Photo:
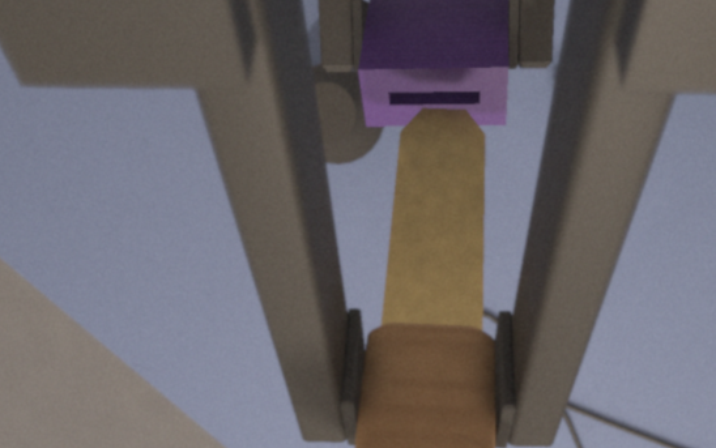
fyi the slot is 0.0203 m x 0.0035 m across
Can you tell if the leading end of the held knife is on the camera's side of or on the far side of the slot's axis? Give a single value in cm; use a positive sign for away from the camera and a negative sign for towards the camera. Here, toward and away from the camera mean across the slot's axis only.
-0.2
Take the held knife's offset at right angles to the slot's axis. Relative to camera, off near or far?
Near
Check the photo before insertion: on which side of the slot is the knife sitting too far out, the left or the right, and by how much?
The right, 2 mm
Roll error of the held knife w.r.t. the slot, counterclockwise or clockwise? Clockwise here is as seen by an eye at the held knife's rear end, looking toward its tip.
clockwise
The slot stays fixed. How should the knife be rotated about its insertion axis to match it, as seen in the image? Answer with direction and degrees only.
counterclockwise 3 degrees
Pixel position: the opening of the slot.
(434, 98)
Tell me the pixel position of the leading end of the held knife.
(444, 109)
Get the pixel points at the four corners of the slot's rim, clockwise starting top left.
(388, 92), (480, 91), (480, 104), (389, 105)
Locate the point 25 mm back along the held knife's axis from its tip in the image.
(439, 193)
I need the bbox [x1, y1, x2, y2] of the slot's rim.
[388, 91, 480, 105]
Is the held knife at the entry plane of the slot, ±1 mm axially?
no
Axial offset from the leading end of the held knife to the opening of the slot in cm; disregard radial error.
0.6 cm
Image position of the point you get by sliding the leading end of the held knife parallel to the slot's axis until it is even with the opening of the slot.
(445, 91)
